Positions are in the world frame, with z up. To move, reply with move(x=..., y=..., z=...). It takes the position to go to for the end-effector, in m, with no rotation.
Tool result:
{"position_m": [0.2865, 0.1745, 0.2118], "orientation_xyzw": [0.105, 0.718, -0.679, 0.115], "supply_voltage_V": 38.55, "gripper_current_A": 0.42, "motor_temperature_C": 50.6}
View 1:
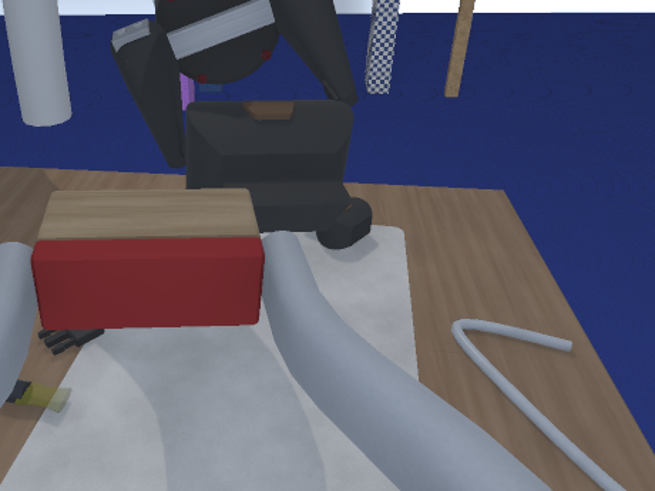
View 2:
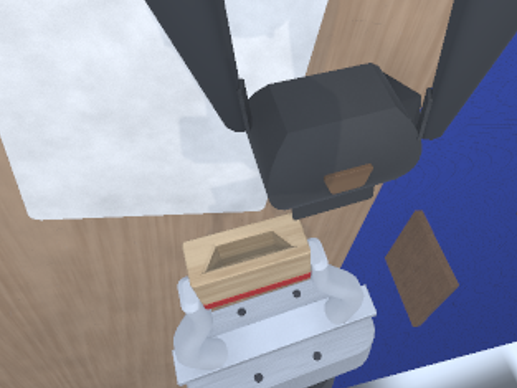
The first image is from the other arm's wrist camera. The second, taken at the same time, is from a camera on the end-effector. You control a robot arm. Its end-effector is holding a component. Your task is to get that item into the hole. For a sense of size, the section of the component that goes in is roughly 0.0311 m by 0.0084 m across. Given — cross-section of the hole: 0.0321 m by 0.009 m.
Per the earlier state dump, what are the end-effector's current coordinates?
[0.2865, 0.1745, 0.2118]

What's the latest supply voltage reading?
38.55 V
